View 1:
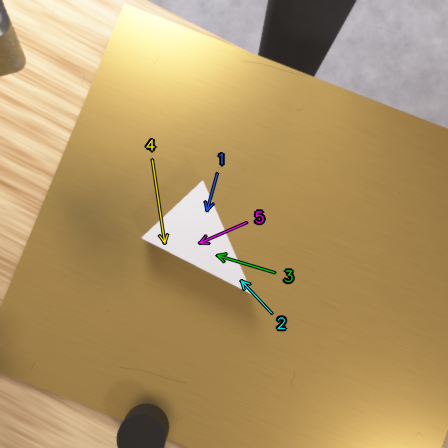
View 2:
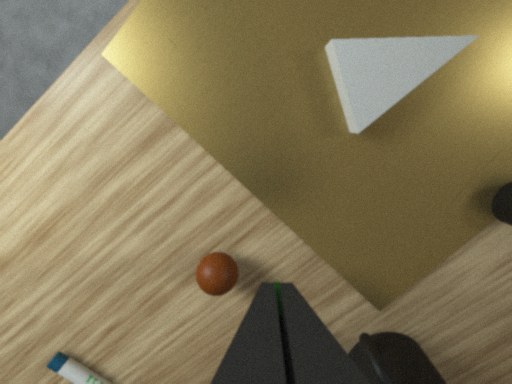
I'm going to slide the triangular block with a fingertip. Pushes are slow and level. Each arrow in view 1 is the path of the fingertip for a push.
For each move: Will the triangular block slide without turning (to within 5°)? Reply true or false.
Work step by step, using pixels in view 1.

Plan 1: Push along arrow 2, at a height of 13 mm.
Center of mass: (199, 237)
Path: (271, 313) to (241, 281)
Looking along the push, its line passes 1 mm right of the center of mass.
That leaves almost no lever to turn it.
Answer: true
